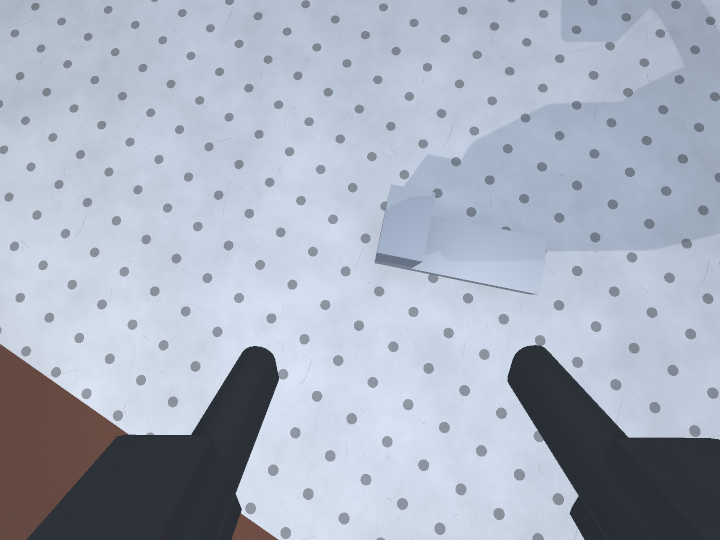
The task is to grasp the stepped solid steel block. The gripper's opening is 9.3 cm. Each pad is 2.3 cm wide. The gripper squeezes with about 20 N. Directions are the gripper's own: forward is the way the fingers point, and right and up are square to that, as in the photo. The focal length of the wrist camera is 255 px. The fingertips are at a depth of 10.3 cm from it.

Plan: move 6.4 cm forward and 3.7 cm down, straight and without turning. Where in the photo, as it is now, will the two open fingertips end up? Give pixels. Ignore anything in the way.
(314, 336) and (448, 335)

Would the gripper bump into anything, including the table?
No
